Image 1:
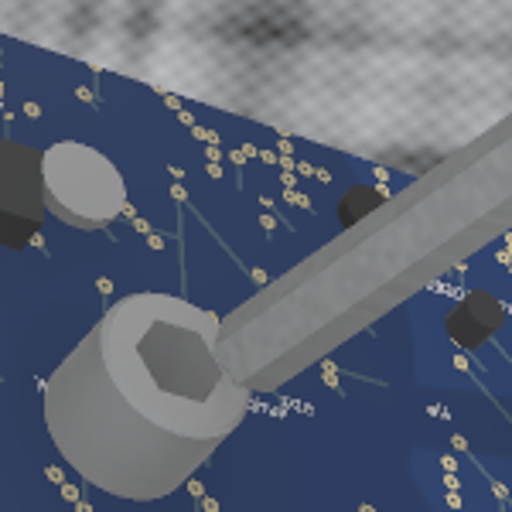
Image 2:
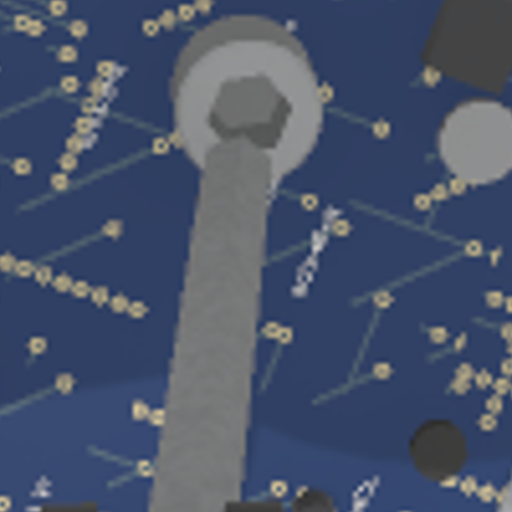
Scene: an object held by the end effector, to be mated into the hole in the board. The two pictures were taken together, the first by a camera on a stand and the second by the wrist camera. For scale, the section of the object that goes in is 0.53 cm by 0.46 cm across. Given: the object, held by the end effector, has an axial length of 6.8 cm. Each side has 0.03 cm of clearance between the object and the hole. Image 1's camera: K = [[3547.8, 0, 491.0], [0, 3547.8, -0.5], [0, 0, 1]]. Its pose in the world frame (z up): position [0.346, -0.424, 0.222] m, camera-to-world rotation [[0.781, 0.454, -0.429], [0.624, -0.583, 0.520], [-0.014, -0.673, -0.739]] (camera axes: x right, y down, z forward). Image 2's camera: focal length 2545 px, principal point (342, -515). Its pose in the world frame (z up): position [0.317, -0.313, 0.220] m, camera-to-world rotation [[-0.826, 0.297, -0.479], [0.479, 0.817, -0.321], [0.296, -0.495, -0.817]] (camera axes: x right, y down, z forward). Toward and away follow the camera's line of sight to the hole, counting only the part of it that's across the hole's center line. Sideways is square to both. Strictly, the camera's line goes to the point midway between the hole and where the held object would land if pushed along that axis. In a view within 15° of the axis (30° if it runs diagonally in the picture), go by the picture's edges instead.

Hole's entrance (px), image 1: (179, 361)
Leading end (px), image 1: (242, 358)
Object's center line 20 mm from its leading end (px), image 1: (466, 201)
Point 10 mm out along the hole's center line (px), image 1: (265, 268)
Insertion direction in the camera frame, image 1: [-0.55, 0.60, 0.57]
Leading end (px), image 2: (236, 168)
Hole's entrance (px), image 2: (249, 114)
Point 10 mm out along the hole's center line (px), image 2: (259, 157)
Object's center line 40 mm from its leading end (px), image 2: (197, 482)
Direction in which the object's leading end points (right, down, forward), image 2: [0.01, -0.16, 0.99]
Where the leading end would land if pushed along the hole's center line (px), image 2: (235, 162)
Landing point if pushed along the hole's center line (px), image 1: (229, 371)

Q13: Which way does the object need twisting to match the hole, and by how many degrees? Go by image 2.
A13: Clockwise, 12°

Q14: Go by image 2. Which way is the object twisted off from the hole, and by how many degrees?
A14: Counterclockwise, 12°

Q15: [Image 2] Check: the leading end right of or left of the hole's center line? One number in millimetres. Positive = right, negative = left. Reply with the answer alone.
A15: -2

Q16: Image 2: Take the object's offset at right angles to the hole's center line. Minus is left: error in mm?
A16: -2 mm

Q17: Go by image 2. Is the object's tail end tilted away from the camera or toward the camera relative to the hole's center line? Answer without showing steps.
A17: Away

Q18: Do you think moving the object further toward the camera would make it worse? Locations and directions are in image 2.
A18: No

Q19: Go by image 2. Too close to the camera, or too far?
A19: Too far.

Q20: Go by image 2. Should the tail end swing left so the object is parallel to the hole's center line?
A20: No

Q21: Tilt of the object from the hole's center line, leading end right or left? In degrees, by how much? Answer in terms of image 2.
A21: Right, 8°
